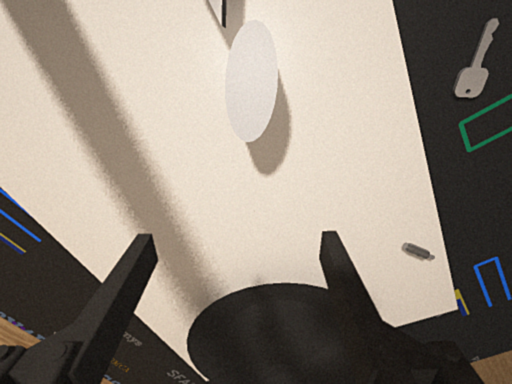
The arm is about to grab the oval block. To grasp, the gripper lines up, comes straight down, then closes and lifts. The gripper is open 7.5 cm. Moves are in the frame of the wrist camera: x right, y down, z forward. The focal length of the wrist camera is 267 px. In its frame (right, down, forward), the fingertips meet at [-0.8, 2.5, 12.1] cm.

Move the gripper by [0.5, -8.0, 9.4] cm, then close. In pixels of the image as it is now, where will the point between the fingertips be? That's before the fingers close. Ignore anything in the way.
[251, 123]

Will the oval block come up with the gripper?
Yes.

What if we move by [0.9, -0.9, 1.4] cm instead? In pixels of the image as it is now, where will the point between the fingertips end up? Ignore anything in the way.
[257, 223]

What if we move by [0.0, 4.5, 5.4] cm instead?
[243, 298]
